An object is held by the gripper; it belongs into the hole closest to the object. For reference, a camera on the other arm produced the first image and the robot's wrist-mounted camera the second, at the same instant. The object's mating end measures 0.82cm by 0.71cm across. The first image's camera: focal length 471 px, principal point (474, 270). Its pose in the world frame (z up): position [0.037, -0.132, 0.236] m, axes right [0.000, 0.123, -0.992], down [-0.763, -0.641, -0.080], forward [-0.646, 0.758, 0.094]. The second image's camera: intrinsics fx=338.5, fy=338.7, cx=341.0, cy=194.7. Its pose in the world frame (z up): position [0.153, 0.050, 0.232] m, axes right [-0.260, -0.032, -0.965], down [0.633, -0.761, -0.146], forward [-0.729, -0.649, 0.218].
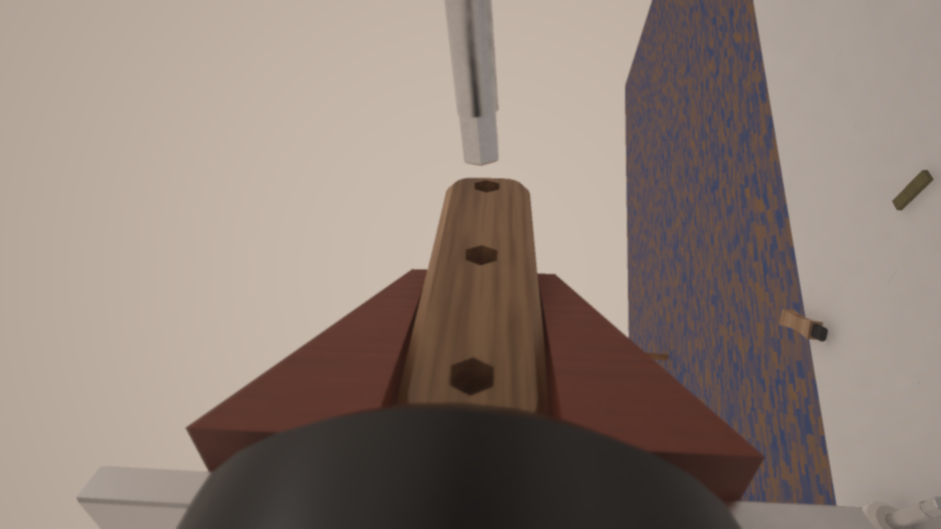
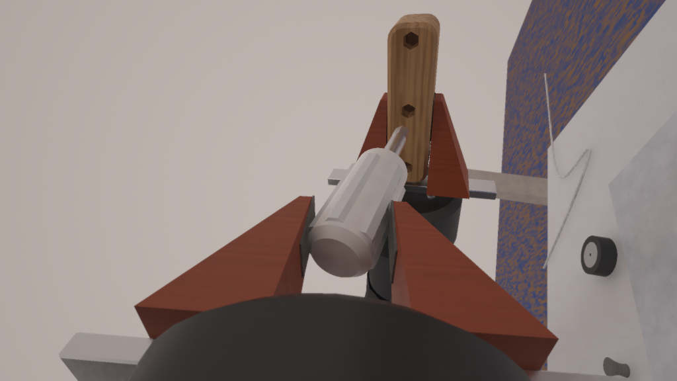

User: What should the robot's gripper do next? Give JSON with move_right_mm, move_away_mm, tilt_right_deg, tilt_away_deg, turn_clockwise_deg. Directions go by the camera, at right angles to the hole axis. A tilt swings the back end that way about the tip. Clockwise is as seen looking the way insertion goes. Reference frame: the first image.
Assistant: {"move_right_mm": 0.1, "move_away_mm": 1.7, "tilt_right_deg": 6, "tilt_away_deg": 0, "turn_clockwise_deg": 0}
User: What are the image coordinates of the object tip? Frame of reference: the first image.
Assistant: (482, 159)
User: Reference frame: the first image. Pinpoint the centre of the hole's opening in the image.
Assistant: (481, 254)
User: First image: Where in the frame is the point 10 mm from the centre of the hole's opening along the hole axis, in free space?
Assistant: (481, 218)
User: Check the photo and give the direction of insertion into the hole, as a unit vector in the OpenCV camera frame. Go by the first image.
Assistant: [0.00, 0.81, 0.58]
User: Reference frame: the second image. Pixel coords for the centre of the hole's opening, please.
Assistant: (408, 111)
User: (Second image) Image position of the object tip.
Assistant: (402, 132)
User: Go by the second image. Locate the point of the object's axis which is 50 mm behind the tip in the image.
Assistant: (376, 181)
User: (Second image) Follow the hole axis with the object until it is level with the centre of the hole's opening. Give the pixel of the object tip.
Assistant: (408, 114)
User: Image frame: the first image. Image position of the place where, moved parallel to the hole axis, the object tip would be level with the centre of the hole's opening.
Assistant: (480, 258)
